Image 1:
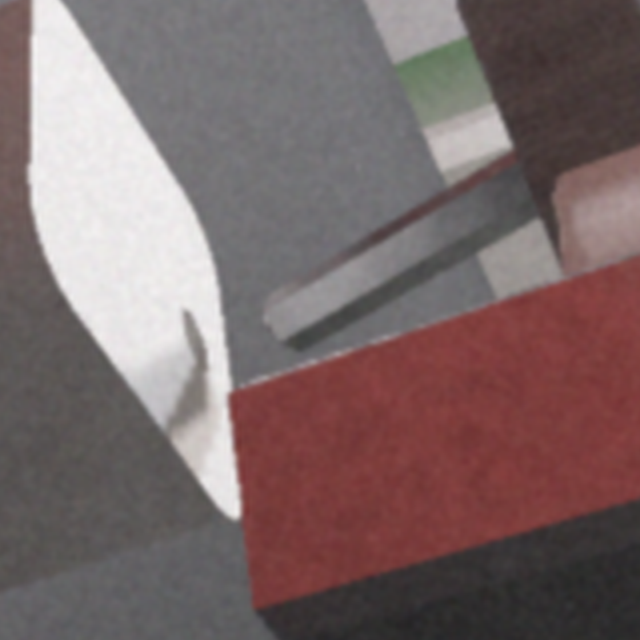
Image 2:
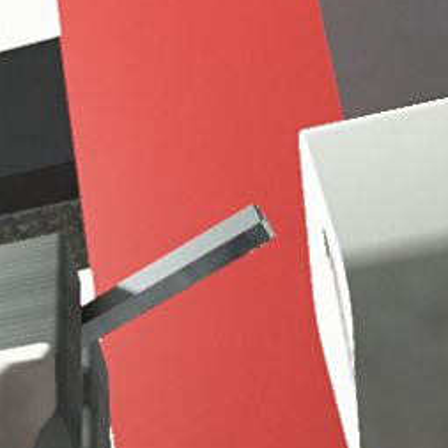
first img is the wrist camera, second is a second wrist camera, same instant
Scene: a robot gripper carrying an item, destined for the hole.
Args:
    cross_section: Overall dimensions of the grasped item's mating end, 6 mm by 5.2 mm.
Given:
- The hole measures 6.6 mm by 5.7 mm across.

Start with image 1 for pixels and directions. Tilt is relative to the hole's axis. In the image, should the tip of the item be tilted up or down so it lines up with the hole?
up
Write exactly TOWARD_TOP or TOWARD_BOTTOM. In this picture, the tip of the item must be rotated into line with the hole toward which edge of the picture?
TOWARD_TOP
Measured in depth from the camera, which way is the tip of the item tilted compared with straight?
Away from the camera
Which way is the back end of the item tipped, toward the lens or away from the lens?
Toward the lens
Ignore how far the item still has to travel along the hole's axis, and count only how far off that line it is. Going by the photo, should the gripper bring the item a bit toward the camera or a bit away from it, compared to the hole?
A bit toward the camera, 4.9 mm.
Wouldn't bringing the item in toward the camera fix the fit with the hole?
Yes
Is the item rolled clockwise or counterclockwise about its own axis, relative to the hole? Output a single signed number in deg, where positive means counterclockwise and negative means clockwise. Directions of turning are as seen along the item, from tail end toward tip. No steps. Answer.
-20
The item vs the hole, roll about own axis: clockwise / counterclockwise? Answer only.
Clockwise
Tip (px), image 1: (281, 325)
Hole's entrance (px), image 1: (195, 339)
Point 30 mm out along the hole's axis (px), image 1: (511, 227)
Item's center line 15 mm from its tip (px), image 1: (408, 251)
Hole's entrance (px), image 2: (326, 247)
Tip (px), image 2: (265, 220)
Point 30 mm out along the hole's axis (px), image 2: (101, 291)
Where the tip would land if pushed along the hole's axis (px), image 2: (321, 208)
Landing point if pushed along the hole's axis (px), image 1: (213, 349)
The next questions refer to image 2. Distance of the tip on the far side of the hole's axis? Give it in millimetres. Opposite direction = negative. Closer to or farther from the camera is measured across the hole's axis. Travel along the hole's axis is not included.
-0.9
